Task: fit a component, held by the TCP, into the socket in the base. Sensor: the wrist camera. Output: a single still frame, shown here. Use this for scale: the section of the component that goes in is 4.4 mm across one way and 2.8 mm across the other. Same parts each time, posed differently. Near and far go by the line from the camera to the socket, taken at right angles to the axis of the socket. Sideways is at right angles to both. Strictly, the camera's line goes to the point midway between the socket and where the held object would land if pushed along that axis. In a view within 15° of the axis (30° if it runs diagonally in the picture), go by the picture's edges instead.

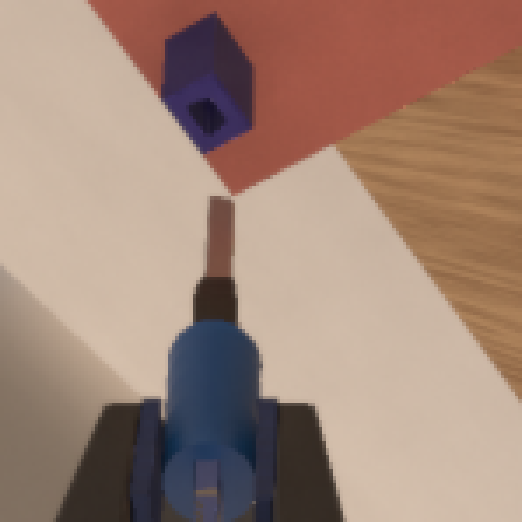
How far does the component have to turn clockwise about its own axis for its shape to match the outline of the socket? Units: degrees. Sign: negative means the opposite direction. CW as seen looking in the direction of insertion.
-29
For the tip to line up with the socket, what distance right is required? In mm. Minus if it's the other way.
-1.9
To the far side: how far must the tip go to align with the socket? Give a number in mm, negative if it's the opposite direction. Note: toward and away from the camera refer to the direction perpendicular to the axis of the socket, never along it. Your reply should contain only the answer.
-2.8
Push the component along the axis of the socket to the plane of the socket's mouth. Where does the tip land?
(223, 136)

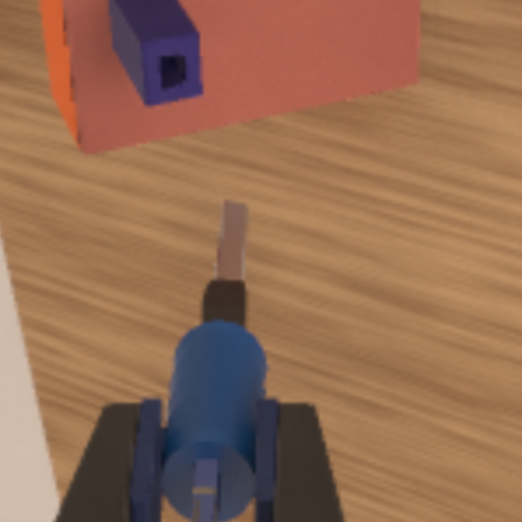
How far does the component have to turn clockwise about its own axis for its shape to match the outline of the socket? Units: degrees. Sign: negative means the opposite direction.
-3
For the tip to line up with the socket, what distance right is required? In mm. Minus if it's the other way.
2.4
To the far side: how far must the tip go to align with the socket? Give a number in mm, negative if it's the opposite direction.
-3.7
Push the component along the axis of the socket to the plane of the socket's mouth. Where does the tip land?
(169, 103)

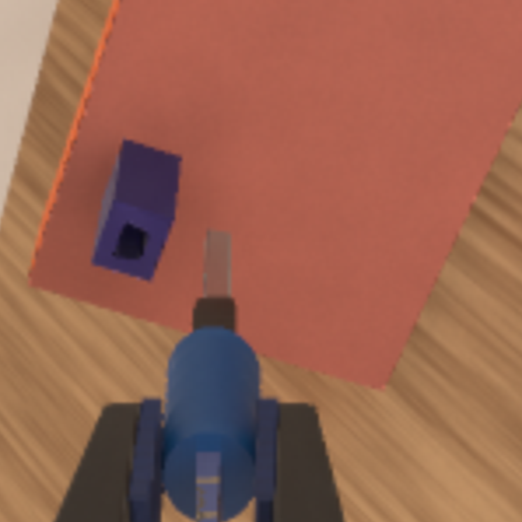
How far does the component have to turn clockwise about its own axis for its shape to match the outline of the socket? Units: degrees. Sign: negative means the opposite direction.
20
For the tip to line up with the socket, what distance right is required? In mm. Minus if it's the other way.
-9.8
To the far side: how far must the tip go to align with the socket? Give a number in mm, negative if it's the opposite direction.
2.3
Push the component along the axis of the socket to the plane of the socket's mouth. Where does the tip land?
(219, 235)

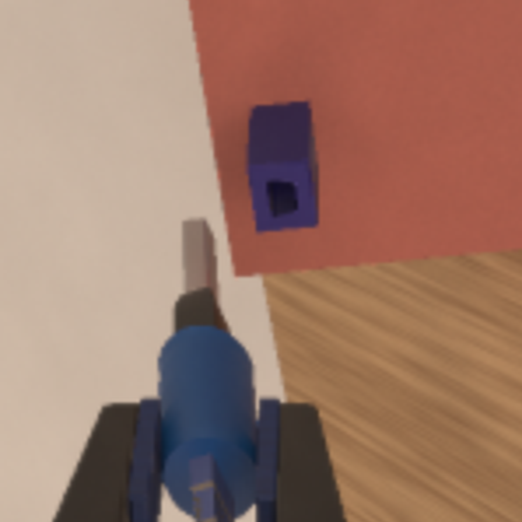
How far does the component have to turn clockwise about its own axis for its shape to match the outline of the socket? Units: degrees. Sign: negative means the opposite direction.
12
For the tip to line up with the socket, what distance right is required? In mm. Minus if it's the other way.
9.2
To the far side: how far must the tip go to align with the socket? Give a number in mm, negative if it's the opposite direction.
-1.1
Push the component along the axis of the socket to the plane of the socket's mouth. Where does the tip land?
(202, 201)

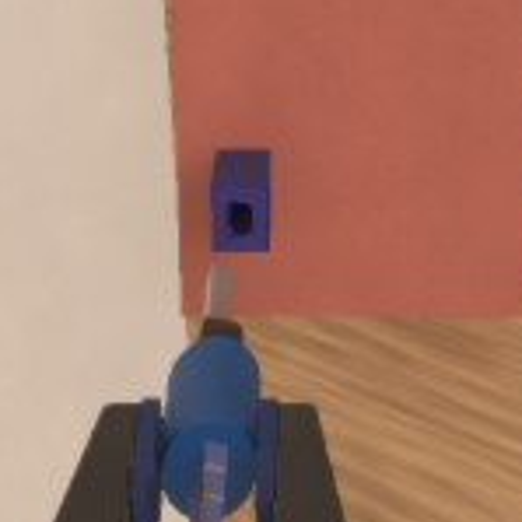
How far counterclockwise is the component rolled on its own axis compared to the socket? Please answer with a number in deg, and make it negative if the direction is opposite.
-14
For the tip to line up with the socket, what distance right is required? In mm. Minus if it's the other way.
1.5
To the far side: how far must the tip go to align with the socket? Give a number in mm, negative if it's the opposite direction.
-0.3
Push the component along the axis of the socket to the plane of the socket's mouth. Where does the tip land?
(227, 220)

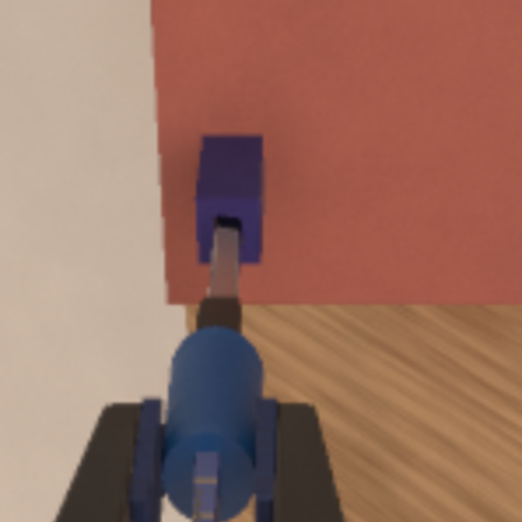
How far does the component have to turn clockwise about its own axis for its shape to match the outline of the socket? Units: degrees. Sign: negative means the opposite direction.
0
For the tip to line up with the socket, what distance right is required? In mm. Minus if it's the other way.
0.0
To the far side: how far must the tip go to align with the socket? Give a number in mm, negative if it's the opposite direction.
0.0
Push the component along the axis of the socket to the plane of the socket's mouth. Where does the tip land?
(228, 233)

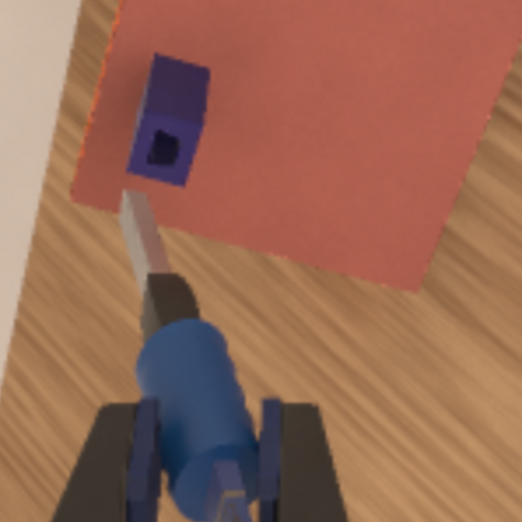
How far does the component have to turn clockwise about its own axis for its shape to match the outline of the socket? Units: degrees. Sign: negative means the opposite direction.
7
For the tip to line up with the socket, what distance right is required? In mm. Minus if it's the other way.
2.5
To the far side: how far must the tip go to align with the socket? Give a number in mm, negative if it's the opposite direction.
1.8
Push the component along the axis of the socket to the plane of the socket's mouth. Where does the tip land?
(145, 134)

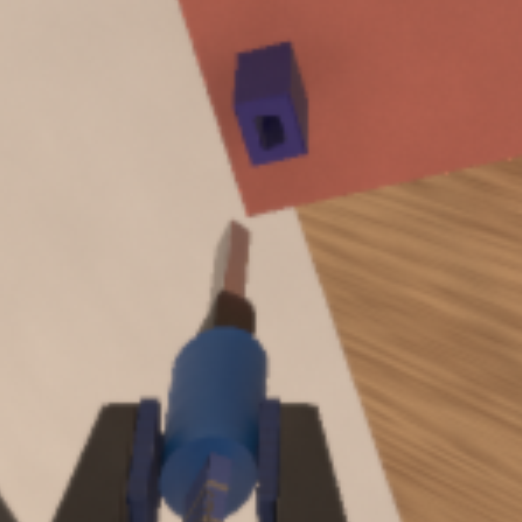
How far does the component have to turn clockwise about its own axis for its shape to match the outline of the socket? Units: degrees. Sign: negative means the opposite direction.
-40
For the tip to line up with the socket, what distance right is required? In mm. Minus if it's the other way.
3.5
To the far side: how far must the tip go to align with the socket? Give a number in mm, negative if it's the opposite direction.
-1.1
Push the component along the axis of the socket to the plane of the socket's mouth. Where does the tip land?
(241, 137)
